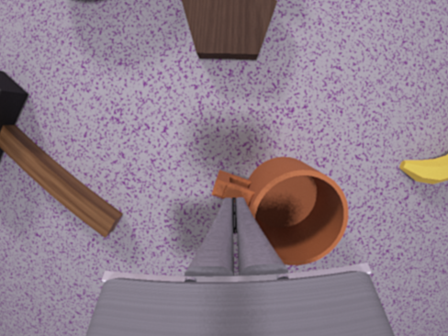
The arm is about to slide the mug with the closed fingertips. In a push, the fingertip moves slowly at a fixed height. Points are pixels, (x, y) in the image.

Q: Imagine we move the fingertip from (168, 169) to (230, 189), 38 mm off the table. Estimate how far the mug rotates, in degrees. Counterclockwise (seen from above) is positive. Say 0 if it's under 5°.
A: 0
